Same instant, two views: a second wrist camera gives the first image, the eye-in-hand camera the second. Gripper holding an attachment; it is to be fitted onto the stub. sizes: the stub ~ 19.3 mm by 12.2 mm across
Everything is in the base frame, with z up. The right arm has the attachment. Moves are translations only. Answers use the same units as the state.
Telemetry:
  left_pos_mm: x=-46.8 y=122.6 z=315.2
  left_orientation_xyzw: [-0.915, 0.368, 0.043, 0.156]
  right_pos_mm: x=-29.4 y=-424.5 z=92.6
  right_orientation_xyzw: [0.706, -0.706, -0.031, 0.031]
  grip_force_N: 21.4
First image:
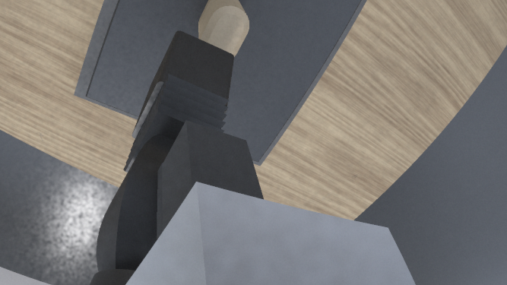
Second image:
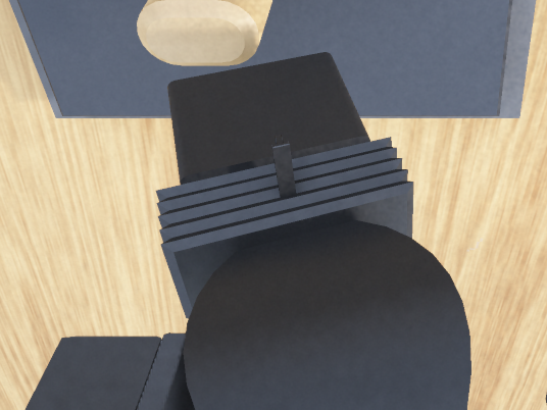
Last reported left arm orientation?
[-0.915, 0.368, 0.043, 0.156]
